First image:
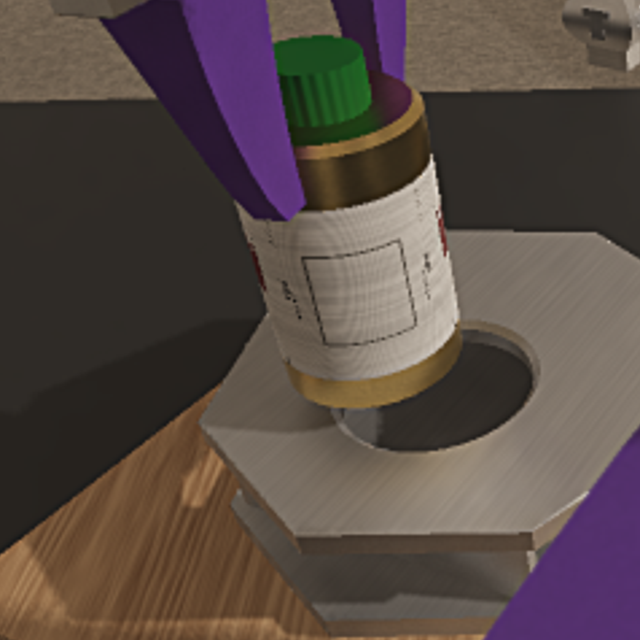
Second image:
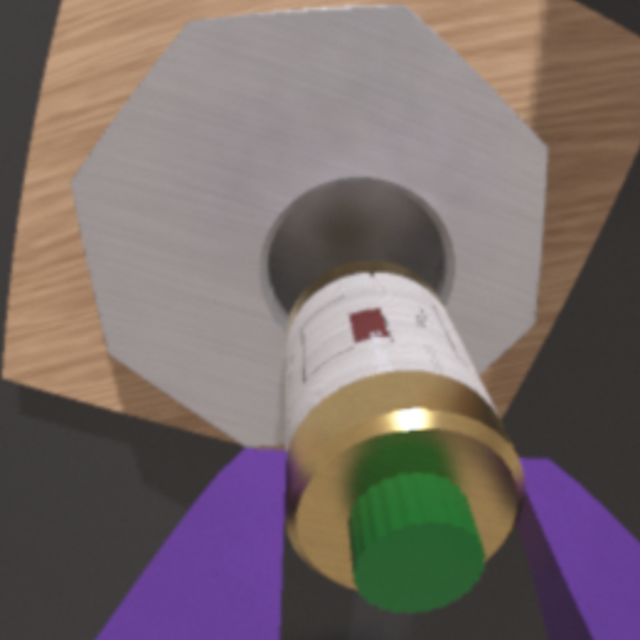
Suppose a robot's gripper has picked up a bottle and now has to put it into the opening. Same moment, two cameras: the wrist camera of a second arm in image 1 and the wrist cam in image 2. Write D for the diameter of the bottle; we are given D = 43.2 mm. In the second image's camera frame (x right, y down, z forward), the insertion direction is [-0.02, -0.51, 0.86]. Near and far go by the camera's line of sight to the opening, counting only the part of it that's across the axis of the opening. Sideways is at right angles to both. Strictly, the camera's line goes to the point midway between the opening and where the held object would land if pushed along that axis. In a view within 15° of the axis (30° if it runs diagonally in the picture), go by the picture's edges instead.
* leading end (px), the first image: (378, 357)
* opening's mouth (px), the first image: (437, 380)
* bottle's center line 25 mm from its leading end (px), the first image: (360, 281)
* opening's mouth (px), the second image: (358, 273)
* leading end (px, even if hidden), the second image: (366, 333)
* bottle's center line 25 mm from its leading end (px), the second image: (377, 379)
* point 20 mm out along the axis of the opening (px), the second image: (364, 303)
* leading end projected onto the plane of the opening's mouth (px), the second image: (363, 318)
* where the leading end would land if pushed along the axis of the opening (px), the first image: (384, 383)
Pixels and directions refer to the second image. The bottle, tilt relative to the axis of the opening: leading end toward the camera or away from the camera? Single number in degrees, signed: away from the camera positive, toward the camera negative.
1
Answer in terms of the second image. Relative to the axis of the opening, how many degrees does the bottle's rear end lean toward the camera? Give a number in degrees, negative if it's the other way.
1
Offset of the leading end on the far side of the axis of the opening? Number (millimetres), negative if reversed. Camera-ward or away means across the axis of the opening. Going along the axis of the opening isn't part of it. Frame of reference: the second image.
14
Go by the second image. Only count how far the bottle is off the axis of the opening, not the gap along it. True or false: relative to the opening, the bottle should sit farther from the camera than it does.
False
